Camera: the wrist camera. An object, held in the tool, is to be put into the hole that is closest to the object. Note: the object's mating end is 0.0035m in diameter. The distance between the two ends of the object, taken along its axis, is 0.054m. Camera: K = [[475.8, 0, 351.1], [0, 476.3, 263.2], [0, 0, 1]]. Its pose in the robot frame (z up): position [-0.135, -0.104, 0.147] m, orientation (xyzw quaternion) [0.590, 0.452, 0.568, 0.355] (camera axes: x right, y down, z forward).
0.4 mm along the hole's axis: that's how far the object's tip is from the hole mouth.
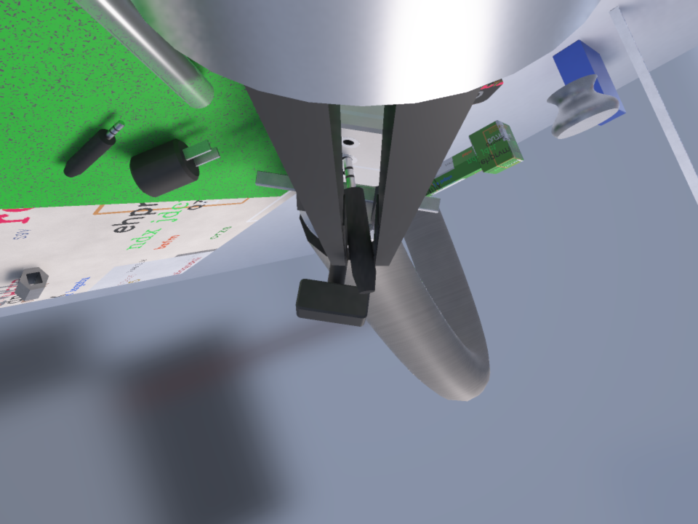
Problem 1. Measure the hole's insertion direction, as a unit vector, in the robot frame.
[0.09, 0.48, -0.87]
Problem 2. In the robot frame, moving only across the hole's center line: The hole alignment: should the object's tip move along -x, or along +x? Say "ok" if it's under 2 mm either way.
ok
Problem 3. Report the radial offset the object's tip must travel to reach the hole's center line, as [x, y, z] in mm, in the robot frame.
[1.2, 0.0, 0.1]
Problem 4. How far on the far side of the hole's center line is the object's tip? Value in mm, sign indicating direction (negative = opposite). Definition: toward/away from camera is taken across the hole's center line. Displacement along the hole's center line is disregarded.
-1
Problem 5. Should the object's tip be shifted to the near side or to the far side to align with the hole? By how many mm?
1 mm to the far side
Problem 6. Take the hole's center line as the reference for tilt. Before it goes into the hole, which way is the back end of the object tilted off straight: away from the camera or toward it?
The back end is tilted 2° toward the camera.
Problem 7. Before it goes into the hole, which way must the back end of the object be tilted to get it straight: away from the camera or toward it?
The back end must be tilted 2° away from the camera.
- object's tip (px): (347, 158)
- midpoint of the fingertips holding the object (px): (360, 253)
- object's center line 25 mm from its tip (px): (356, 218)
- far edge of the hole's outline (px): (346, 161)
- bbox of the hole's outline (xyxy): [341, 156, 352, 161]
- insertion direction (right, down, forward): [0.14, -0.96, 0.23]
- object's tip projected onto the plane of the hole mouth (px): (347, 157)
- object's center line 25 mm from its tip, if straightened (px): (337, 218)
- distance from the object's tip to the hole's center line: 1 mm
